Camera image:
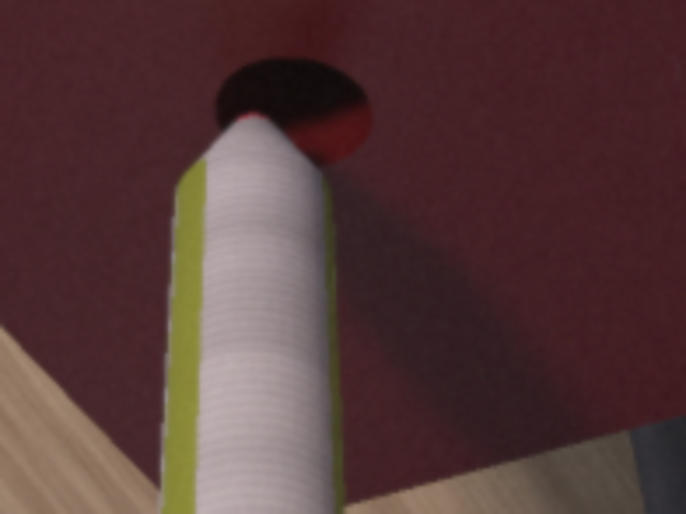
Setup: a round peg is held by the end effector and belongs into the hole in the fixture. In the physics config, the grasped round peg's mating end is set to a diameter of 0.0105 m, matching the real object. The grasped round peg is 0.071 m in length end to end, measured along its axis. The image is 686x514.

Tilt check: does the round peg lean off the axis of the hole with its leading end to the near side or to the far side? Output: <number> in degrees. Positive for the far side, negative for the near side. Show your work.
Leading end at (253, 127)
20 mm back along its center line: (252, 391)
If it were straight, that would be at (224, 394)
The difference has a component of 4.9 px to the near side
At about 10.34 px/mm, that's 4.9 / 10.34 = 0.5 mm
Its back end leans asin(0.5 / 20) = 1° that way, so its leading end points to the far side
Answer: +1

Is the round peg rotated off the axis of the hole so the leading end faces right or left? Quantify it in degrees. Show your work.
Leading end at (253, 127)
20 mm back along its center line: (252, 391)
If it were straight, that would be at (224, 394)
The difference has a component of 27.4 px right
At about 16.68 px/mm, that's 27.4 / 16.68 = 1.6 mm
Its back end leans asin(1.6 / 20) = 5° that way, so its leading end points left
Answer: left, 5°
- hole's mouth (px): (293, 113)
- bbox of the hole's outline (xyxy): [214, 56, 372, 168]
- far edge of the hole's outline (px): (287, 167)
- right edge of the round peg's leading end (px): (273, 128)
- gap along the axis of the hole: 1.2 mm
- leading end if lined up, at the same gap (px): (292, 127)
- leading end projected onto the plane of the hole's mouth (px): (255, 114)
